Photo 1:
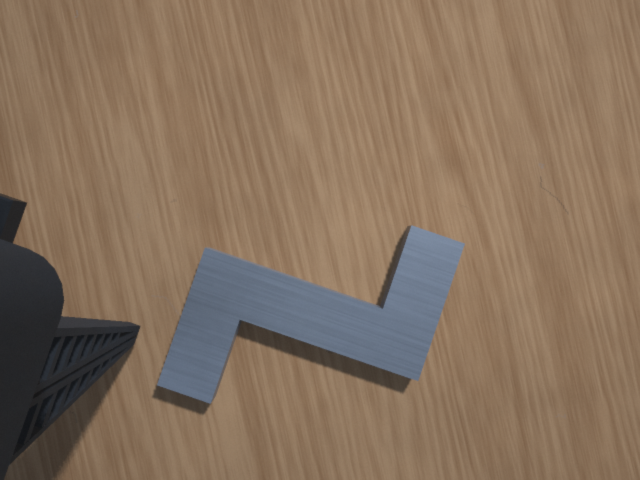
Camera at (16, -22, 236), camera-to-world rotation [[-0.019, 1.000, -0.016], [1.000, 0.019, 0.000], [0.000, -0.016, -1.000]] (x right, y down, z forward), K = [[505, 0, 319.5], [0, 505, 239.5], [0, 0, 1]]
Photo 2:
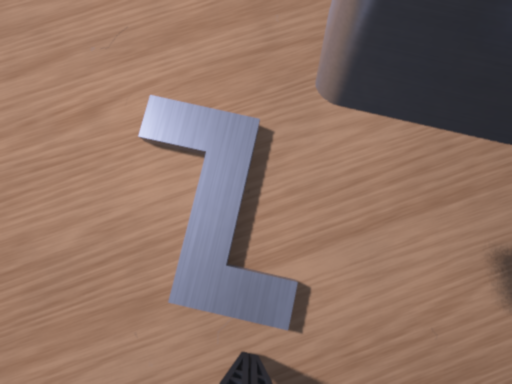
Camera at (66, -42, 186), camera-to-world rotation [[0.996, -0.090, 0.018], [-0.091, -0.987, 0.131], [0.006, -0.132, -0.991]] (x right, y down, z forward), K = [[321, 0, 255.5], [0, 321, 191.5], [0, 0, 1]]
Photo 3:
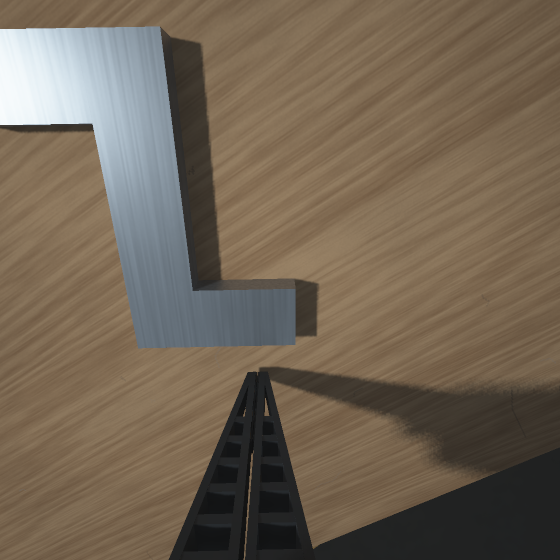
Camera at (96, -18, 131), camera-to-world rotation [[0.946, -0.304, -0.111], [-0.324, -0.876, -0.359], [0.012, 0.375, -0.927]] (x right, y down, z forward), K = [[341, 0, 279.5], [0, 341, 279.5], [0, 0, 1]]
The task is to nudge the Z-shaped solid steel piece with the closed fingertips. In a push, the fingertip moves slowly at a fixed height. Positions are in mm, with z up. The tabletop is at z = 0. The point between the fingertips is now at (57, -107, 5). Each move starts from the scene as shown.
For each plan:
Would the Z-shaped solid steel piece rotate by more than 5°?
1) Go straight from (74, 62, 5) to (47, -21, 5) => No
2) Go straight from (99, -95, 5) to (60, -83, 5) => Yes
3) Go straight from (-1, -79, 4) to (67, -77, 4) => Yes
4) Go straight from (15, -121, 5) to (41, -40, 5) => No
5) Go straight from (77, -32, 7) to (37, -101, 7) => Yes
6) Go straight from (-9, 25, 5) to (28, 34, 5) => Yes
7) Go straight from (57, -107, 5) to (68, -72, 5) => Yes
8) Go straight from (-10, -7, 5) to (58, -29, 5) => No
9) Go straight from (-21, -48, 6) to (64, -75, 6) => Yes
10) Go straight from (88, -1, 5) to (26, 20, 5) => Yes
